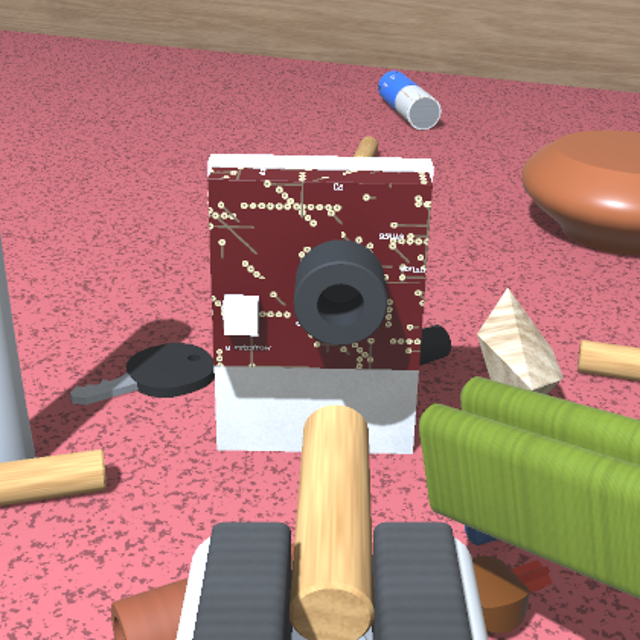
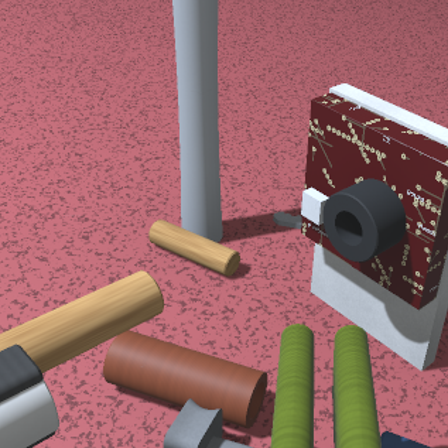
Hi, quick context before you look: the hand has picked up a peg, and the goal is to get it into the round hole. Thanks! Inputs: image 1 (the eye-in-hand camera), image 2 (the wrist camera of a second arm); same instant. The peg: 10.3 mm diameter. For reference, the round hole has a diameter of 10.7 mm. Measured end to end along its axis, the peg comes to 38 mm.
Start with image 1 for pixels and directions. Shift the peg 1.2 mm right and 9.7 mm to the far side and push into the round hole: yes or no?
Yes. It's already straight, so go ahead.

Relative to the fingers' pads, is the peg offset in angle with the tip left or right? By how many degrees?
right, 1°
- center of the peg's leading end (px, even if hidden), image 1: [336, 430]
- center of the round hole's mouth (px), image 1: [340, 305]
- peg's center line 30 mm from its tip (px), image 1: [332, 569]
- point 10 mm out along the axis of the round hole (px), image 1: [341, 326]
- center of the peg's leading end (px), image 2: [152, 291]
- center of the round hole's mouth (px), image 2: [348, 228]
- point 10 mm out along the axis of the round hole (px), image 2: [323, 241]
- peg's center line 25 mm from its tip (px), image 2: [40, 345]
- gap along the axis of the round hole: 62.8 mm
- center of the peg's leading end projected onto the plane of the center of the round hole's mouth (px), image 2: [348, 197]
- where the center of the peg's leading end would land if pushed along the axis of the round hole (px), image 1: [334, 266]

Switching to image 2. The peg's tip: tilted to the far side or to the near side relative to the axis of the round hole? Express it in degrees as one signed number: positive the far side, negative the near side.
-1
